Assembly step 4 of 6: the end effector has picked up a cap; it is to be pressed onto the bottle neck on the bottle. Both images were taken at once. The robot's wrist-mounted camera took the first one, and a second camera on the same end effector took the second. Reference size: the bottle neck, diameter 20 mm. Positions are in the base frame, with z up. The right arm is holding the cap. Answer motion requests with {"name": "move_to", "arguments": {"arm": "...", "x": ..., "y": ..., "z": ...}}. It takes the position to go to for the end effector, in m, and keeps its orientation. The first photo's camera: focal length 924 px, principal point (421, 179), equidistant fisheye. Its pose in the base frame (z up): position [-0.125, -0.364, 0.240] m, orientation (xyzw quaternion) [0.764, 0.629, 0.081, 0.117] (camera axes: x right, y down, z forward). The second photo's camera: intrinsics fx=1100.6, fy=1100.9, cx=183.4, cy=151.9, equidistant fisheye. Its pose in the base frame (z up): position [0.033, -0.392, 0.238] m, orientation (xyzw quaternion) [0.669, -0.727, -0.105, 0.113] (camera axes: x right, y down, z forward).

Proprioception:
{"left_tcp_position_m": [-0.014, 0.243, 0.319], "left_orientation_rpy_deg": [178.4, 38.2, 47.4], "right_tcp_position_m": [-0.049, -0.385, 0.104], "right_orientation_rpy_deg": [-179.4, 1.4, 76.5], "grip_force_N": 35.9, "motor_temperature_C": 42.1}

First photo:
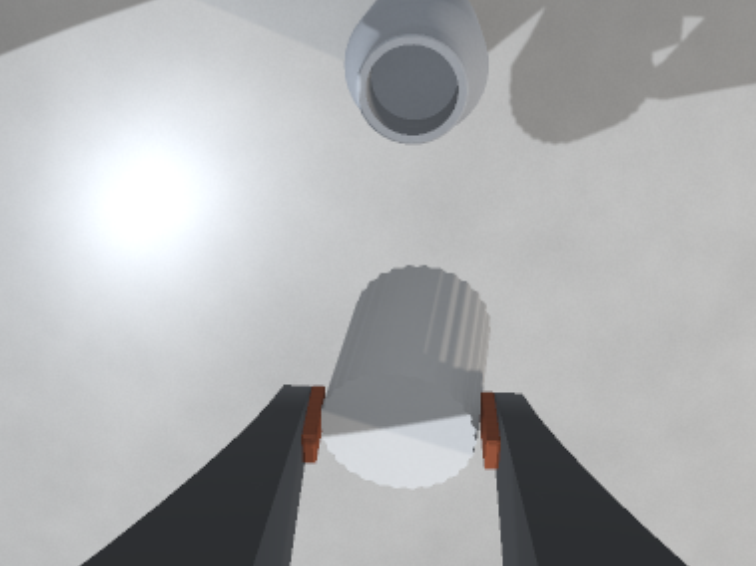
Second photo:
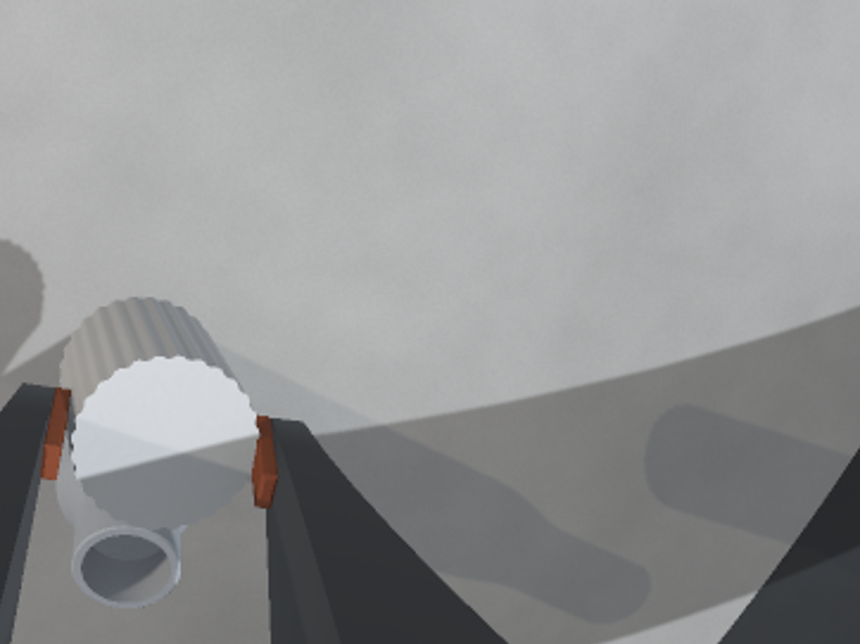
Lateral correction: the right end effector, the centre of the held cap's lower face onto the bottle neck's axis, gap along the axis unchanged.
{"name": "move_to", "arguments": {"arm": "right", "x": -0.092, "y": -0.378, "z": 0.104}}
